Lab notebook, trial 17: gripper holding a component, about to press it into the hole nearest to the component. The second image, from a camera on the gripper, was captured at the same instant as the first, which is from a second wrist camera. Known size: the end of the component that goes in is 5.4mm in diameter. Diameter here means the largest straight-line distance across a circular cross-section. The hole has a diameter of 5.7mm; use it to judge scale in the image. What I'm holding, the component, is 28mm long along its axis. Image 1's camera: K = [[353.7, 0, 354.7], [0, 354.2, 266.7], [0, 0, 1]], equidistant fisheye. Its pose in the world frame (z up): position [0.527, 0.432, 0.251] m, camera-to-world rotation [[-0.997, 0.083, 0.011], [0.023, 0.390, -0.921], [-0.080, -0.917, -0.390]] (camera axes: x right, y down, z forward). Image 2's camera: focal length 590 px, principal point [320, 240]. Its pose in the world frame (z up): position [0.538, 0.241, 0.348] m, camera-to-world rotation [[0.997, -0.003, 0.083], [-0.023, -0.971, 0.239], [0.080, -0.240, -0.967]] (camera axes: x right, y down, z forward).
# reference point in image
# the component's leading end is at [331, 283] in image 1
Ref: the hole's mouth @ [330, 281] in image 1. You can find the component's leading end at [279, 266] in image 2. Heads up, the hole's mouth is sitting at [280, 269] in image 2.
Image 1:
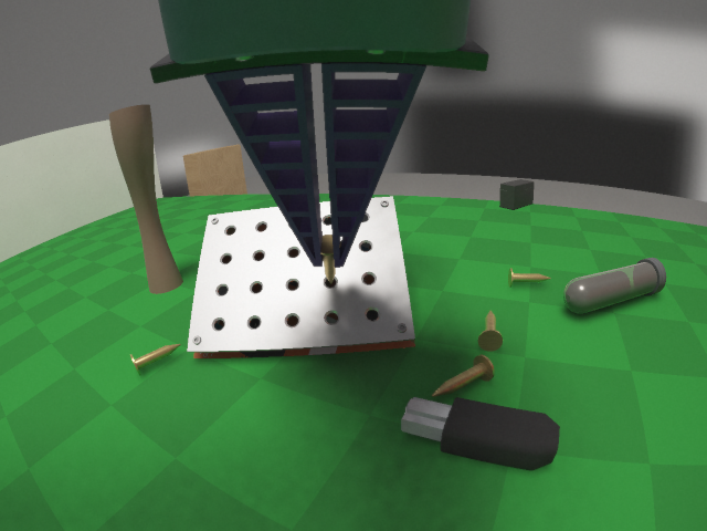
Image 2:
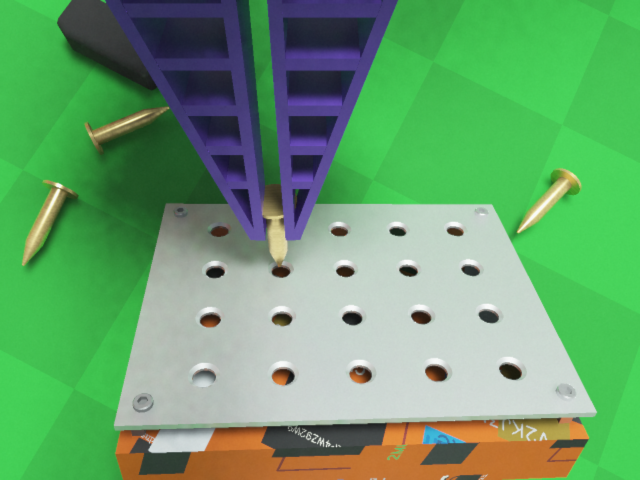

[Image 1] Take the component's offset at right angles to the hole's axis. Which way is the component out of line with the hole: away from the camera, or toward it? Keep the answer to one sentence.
It is out of line toward the camera.
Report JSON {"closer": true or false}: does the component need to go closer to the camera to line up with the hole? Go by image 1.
{"closer": false}
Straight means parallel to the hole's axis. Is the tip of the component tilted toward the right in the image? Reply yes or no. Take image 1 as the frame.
no
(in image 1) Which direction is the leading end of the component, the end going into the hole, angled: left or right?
left
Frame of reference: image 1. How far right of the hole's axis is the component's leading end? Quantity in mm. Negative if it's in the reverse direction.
0.1
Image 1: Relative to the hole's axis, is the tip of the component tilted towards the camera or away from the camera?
Towards
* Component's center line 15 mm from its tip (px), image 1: [329, 263]
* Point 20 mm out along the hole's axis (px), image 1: [325, 260]
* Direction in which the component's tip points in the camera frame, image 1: [0.00, 0.65, 0.76]
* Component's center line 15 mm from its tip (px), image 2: [276, 232]
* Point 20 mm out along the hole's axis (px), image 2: [281, 214]
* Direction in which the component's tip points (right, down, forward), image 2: [0.00, 0.65, 0.76]
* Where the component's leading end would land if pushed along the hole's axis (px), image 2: [279, 266]
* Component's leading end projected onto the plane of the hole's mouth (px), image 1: [331, 283]
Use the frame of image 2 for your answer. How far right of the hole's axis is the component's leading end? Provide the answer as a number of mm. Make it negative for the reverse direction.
-0.3
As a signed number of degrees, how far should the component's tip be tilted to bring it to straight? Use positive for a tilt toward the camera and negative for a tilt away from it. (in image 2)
+10.7°
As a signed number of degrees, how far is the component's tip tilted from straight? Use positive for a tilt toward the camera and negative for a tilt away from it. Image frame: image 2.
-10.7°
